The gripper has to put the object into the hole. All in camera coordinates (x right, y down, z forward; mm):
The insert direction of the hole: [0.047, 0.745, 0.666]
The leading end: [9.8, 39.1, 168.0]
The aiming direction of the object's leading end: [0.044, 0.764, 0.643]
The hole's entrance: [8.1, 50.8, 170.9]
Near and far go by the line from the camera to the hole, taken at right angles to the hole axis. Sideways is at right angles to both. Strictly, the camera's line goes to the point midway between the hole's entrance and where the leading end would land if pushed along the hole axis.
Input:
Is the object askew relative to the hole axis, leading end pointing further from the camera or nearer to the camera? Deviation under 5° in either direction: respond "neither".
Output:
neither
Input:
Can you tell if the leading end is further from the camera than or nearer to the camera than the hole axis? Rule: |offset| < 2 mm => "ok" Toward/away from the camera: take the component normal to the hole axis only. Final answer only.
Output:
further
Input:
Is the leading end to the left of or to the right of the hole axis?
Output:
right
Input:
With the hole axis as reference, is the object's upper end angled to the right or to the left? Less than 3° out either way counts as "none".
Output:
none
